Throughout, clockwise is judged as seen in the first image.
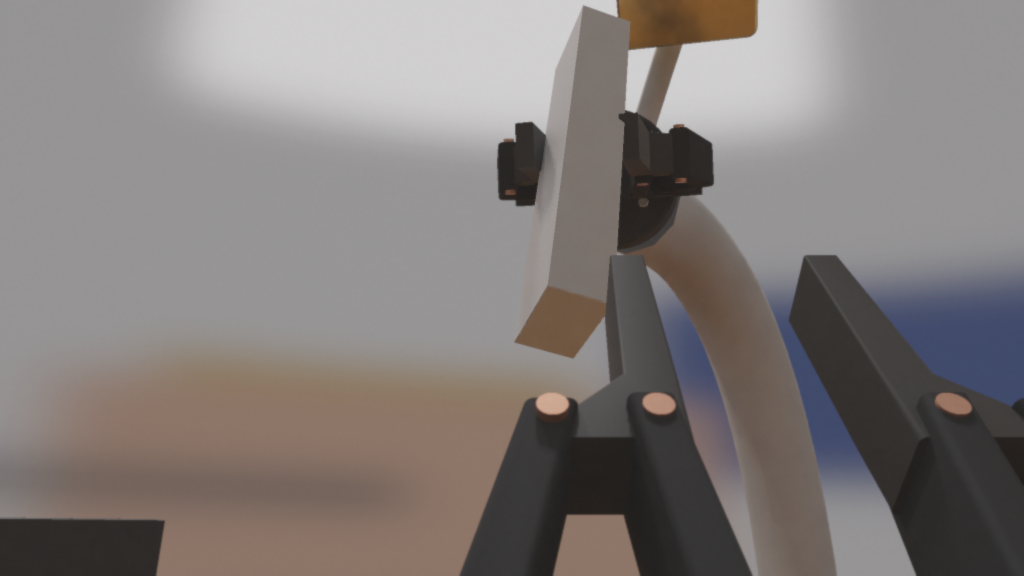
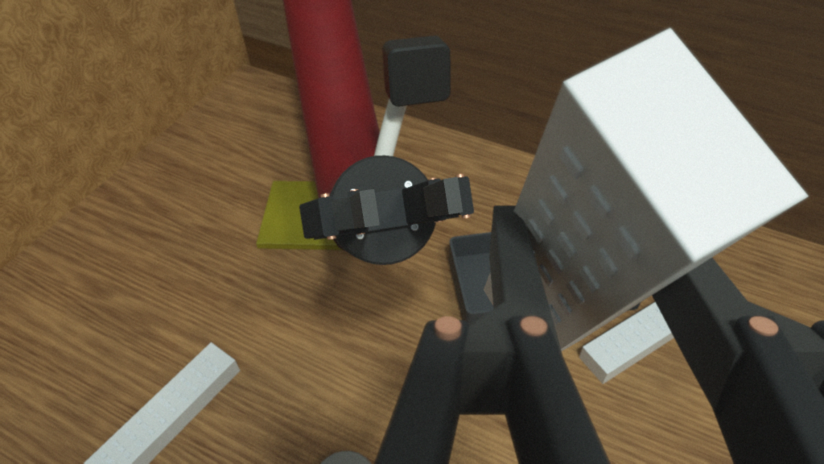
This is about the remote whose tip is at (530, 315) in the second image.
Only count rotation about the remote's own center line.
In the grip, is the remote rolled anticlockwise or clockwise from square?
clockwise
